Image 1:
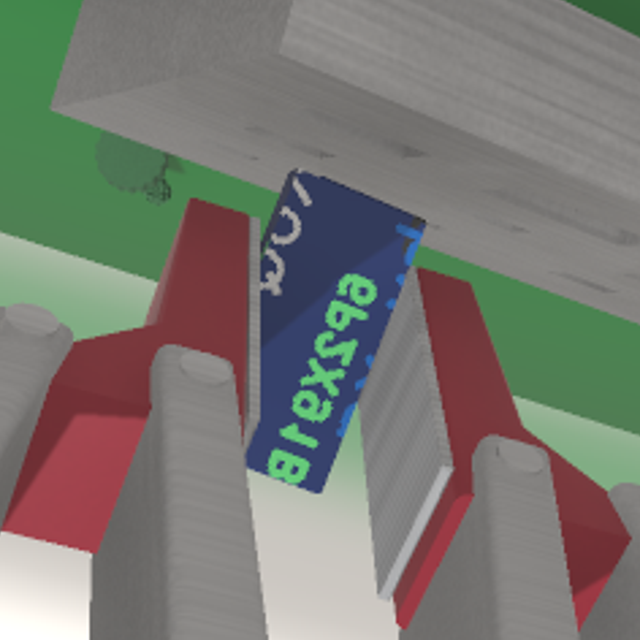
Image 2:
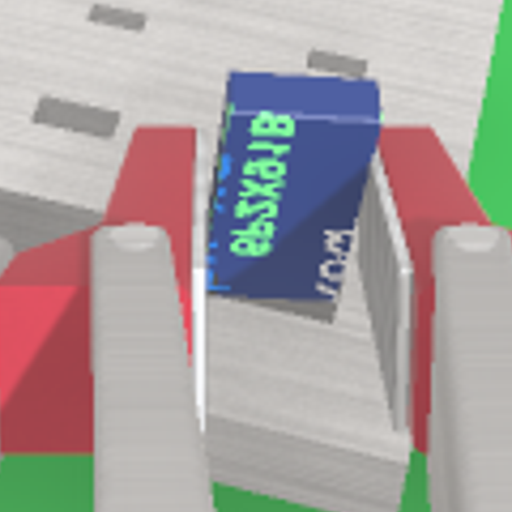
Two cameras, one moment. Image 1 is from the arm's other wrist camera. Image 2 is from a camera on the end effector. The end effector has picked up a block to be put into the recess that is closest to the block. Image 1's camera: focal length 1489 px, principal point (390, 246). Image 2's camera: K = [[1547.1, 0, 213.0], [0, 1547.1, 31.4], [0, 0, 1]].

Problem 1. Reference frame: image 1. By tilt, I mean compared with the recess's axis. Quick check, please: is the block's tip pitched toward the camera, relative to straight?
Yes

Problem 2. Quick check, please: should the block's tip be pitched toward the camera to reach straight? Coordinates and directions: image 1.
No

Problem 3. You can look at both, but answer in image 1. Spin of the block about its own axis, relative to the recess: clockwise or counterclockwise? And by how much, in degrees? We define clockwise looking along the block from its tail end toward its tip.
counterclockwise, 15°

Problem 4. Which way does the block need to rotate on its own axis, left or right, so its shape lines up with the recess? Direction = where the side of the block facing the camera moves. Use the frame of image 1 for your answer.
right

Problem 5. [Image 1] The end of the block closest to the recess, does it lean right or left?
It leans right.

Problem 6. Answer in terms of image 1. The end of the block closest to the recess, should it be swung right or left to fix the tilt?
It should be swung left.

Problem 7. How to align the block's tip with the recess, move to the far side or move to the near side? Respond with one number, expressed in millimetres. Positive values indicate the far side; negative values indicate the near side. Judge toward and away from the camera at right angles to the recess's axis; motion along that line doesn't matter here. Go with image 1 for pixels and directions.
3.3

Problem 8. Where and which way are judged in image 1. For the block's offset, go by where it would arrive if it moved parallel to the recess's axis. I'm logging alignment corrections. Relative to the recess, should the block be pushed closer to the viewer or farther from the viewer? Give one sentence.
It should be pushed farther from the viewer.
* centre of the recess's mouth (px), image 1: (359, 133)
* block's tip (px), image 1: (358, 194)
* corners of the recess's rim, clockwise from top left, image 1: (285, 111), (312, 107), (431, 155), (402, 158)
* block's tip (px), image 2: (267, 278)
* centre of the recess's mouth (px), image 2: (273, 285)
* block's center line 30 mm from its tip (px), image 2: (301, 112)
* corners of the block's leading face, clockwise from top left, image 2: (201, 254), (331, 261), (334, 303), (201, 296)
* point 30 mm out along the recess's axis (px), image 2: (281, 141)
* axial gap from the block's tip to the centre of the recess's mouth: 7.5 mm
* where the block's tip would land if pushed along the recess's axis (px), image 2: (265, 311)
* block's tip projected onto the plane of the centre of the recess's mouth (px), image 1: (375, 132)

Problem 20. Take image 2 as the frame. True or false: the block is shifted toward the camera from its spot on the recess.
True

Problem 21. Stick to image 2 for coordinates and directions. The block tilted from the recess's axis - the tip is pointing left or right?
left

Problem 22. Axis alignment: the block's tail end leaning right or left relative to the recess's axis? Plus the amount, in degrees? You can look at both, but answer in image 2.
right, 5°
